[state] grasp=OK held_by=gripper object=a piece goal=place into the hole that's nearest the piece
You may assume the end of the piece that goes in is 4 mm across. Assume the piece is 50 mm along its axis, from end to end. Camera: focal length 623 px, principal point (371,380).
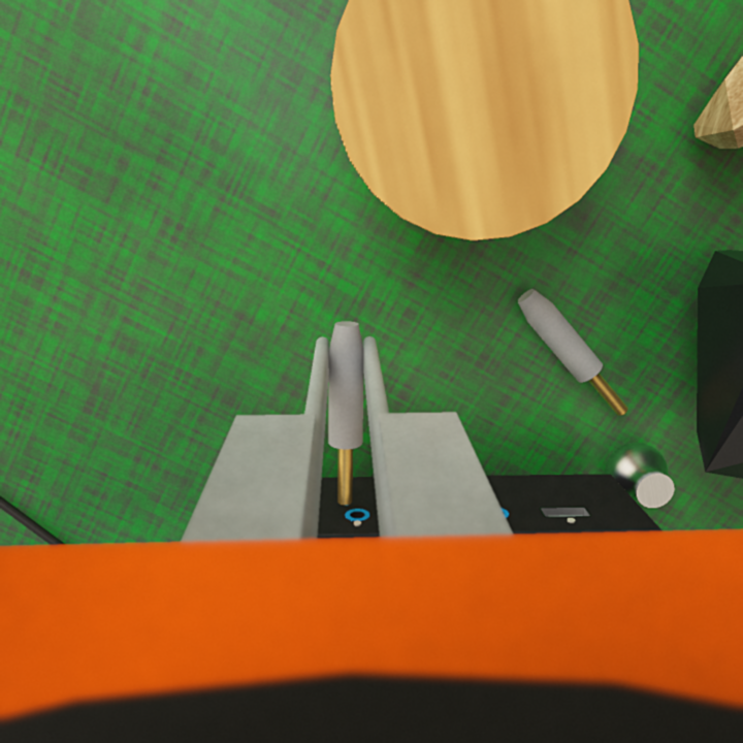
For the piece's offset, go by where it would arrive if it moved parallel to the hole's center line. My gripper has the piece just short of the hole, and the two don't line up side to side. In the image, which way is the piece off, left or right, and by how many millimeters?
Left, 3 mm
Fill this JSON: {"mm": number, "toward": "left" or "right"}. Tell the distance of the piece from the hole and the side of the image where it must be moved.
{"mm": 3, "toward": "right"}
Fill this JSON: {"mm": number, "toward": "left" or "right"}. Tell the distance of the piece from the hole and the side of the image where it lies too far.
{"mm": 3, "toward": "left"}
